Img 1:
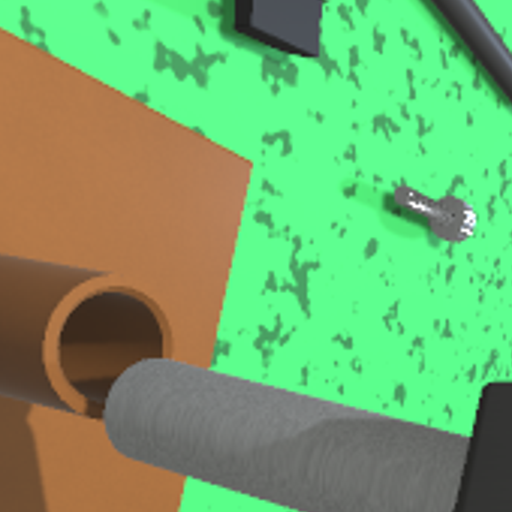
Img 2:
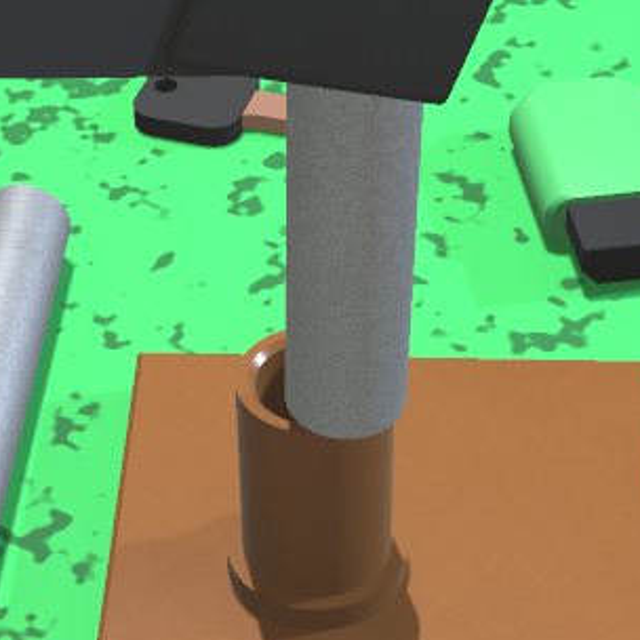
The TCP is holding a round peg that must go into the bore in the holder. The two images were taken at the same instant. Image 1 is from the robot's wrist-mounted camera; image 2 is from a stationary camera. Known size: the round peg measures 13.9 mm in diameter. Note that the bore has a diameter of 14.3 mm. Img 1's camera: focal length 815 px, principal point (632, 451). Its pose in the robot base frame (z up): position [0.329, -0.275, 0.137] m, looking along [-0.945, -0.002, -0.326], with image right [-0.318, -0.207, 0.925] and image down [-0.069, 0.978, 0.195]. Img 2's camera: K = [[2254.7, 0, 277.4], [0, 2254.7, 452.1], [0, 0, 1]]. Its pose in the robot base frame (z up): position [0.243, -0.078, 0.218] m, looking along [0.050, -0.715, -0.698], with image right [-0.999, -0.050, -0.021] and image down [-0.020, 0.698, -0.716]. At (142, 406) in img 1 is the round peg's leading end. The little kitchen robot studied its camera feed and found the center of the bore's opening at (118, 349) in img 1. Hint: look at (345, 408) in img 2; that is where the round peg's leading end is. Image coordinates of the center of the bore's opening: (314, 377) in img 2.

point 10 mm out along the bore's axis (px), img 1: (176, 361)
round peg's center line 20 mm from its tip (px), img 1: (261, 440)
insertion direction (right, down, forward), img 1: [-0.93, -0.20, 0.33]
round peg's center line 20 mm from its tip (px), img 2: (349, 278)
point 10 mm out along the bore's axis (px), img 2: (313, 313)
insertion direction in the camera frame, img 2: [0.02, 0.72, 0.70]
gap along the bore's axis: 1.6 mm
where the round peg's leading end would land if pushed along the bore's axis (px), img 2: (345, 418)
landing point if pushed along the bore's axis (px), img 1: (133, 404)

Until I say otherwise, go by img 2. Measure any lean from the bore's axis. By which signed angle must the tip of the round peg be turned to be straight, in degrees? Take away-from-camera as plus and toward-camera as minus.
-2°

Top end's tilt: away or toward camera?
toward

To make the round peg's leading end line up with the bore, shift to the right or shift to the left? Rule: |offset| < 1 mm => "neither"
left

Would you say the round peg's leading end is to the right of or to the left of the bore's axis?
right

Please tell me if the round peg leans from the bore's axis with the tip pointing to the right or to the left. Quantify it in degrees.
1 degree left

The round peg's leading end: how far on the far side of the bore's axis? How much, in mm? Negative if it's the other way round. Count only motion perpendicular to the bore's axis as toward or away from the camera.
-6.9

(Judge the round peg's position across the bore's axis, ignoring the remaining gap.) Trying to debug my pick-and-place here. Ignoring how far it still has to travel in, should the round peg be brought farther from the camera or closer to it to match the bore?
Farther
